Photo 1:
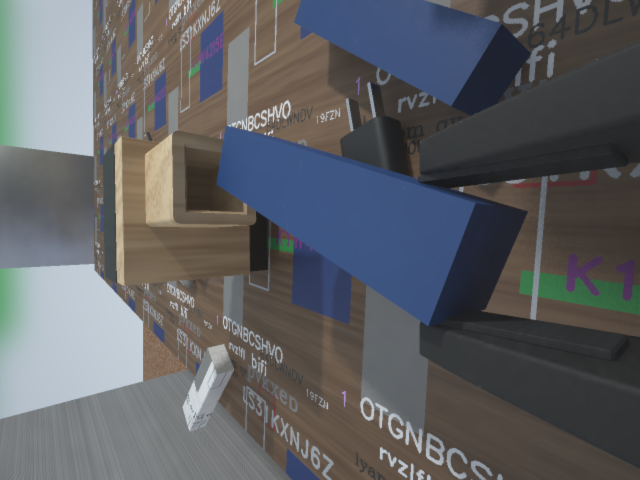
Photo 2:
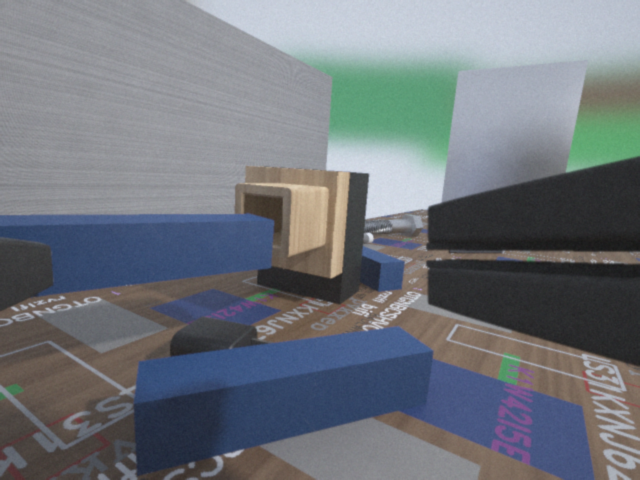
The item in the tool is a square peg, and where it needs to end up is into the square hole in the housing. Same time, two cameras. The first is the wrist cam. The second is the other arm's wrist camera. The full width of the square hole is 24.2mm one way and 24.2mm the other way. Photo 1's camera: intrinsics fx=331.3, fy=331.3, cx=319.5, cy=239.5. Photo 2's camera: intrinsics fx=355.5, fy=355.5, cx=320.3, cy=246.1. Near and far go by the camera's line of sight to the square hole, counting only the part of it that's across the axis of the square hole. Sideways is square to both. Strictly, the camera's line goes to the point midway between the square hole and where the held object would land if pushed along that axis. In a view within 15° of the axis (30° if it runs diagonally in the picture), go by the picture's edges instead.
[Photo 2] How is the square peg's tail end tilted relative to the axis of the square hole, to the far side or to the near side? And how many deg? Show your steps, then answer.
If it were straight, the square peg would be seen about 38° from end-on
It's seen about 59° from end-on
Its tail end leans 59 - 38 = 21° to the far side, so its tip points to the near side
Answer: Far side, 21°
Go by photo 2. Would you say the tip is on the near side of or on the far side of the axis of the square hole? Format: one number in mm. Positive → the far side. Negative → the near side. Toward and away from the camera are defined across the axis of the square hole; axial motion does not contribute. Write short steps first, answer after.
Photo 2: tip at (259, 239), square hole at (261, 220)
Photo 1: tip at (247, 160), square hole at (217, 181)
Let g be the gap along the axis, d the offset away from photo 2's camera, and s the offset downward in photo 2
s ≈ 9.6 mm
In photo 2 it looks 2.1 mm out along the axis: 0.61 g + 0.79 d - 0.03 s = 2.1
In photo 1 it looks -4.2 mm across the axis (down is positive): 0.99 d + 0.11 s = -4.2
Solving: g = 10.8 mm, d = -5.3 mm
Answer: -5.3
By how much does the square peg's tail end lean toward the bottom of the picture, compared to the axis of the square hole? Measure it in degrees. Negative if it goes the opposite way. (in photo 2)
-7
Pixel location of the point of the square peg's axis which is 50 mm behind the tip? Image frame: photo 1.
(323, 193)
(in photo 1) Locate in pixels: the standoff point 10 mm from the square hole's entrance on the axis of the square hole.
(228, 177)
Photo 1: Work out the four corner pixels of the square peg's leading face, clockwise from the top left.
(225, 125), (277, 137), (266, 190), (216, 184)
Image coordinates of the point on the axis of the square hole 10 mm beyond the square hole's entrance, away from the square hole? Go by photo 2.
(248, 221)
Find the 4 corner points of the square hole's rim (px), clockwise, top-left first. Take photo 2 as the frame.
(243, 194), (281, 198), (279, 246), (242, 239)
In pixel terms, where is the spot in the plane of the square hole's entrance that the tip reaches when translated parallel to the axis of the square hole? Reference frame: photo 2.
(273, 236)
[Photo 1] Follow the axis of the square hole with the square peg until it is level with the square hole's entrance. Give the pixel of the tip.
(235, 164)
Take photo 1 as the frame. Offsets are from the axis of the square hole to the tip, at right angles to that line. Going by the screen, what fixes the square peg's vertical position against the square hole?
Bring it lower
